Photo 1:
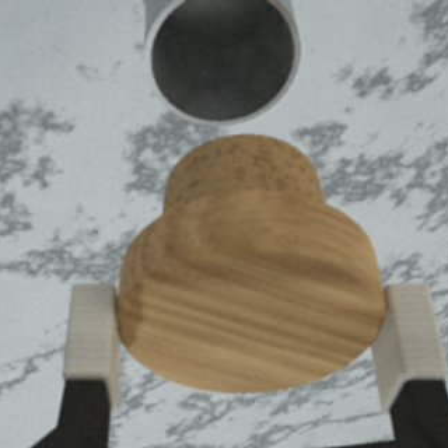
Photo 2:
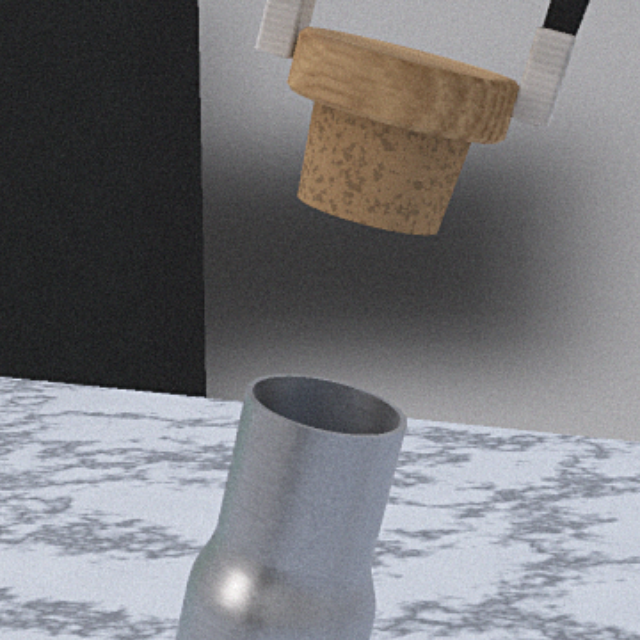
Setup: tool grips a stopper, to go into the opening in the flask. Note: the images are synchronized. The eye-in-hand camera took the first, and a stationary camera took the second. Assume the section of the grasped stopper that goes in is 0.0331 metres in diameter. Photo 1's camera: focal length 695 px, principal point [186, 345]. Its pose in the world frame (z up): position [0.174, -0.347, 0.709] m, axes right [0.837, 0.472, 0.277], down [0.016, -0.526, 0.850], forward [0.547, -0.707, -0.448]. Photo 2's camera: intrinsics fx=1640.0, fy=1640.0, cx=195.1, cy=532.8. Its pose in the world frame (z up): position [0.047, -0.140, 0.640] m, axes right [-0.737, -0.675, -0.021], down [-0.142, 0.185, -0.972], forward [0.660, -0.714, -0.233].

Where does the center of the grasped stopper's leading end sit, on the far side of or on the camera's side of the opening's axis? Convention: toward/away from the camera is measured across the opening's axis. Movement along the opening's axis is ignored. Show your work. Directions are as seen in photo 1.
Photo 1: leading end at [241, 193], opening at [222, 60]
Photo 2: leading end at [367, 213], opening at [326, 404]
Let g be the gap along the axis, d the offset away from photo 1's camera, and s the offset to the right in photo 1
s ≈ 0.9 mm
In photo 1 it looks 24.9 mm out along the axis: 0.54 g + 0.84 d = 24.9
In photo 2 it looks 41.0 mm out along the axis: 0.95 g + 0.32 d - 0.01 s = 41.0
Solving: g = 42.4 mm, d = 2.4 mm
Answer: far side
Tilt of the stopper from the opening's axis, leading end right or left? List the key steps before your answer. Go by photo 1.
Leading end at [241, 193]
30 mm back along its center line: [248, 318]
If it were straight, that would be at [255, 312]
The difference has a component of 7.0 px left
At about 5.74 px/mm, that's 7.0 / 5.74 = 1.2 mm
Its tail end leans asin(1.2 / 30) = 2° that way, so its leading end points right
Answer: right
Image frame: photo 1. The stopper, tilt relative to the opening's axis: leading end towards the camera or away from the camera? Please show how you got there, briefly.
Leading end at [241, 193]
30 mm back along its center line: [248, 318]
If it were straight, that would be at [255, 312]
The difference has a component of 6.0 px away from the camera
At about 3.5 px/mm, that's 6.0 / 3.5 = 1.7 mm
Its tail end leans asin(1.7 / 30) = 3° that way, so its leading end points towards the camera
Answer: towards
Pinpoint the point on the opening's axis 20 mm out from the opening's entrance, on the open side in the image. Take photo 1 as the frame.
[228, 114]
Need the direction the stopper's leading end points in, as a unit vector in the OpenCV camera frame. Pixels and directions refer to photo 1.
[0.00, -0.85, 0.53]
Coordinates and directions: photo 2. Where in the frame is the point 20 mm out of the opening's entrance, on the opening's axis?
[347, 318]
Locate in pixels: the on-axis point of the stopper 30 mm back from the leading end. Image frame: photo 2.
[406, 70]
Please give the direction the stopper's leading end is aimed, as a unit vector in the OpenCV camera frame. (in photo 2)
[-0.23, 0.91, 0.36]
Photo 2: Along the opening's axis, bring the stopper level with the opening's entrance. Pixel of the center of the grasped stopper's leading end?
[323, 400]
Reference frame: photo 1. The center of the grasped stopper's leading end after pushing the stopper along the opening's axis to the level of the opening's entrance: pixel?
[227, 70]
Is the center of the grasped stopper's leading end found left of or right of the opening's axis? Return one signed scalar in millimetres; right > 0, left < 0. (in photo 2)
-1.0
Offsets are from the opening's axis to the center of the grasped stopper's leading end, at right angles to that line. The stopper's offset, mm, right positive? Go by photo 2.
-1.0 mm
